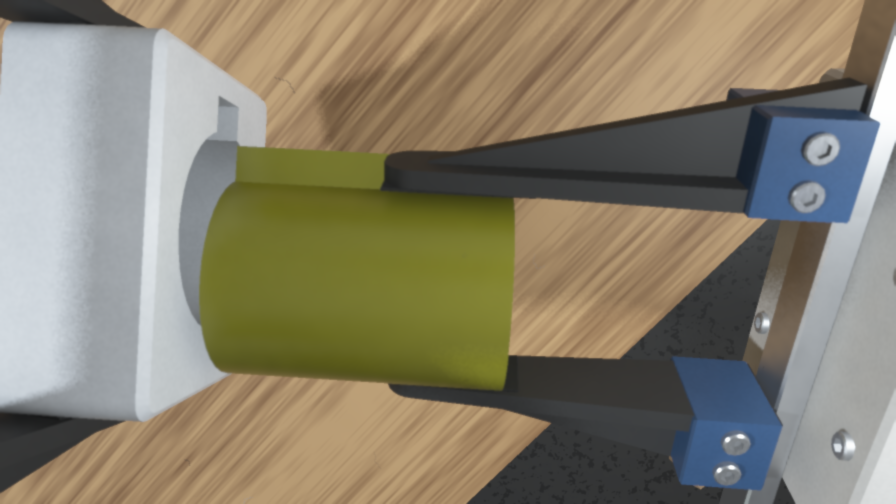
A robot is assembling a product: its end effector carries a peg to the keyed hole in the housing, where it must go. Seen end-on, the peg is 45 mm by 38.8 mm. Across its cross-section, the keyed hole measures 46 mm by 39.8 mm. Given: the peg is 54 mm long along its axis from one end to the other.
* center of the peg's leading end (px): [238, 276]
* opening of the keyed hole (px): [222, 231]
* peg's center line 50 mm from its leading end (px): [485, 290]
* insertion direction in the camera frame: [-1.00, -0.06, 0.03]
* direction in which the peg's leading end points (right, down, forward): [-1.00, -0.06, 0.03]
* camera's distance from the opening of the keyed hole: 13.9 cm
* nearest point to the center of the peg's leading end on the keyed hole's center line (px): [239, 232]
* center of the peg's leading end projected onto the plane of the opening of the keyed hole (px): [222, 275]
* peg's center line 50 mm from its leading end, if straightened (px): [485, 290]
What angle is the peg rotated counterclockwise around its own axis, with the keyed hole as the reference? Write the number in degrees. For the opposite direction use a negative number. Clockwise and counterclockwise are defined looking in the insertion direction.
-1
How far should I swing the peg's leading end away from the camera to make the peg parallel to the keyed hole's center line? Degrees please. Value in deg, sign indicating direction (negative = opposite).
0
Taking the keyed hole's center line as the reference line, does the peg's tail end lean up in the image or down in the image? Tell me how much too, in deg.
0°
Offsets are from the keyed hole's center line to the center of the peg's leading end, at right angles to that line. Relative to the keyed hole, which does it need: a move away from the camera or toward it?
toward
